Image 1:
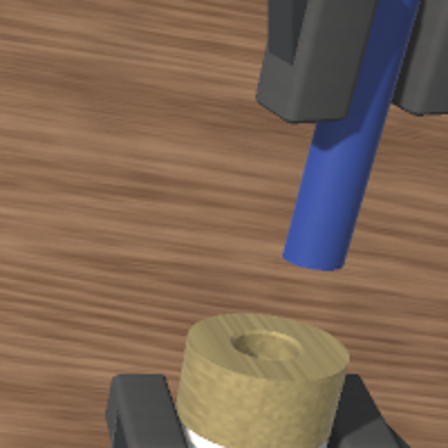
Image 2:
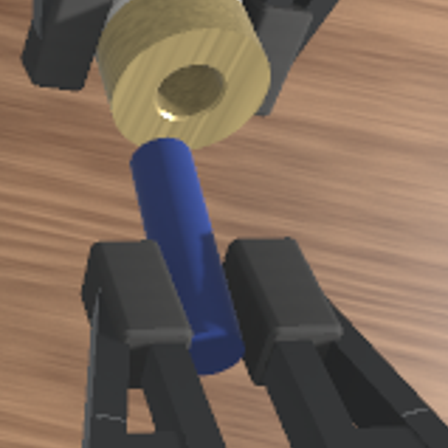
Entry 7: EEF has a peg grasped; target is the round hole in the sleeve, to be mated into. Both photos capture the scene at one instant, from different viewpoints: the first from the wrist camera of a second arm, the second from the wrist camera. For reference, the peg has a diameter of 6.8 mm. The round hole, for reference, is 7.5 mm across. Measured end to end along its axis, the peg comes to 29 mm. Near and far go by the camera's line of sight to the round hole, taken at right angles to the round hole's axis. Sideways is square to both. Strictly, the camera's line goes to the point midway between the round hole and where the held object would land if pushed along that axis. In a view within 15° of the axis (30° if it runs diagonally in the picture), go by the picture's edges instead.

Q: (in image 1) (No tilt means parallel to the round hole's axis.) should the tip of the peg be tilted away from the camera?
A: yes
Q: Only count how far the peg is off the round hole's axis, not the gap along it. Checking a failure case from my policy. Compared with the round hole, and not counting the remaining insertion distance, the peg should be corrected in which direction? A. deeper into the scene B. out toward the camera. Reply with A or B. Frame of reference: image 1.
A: B
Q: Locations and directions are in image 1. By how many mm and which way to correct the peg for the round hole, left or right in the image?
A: 3.0 mm left
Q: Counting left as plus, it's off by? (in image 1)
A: -3.0 mm
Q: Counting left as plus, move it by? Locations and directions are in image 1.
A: 3.0 mm
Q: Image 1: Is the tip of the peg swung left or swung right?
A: It's swung left.
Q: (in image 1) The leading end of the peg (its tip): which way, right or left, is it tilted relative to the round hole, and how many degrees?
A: Left, 2°
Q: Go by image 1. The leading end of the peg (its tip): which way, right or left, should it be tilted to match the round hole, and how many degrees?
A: Right, 2°
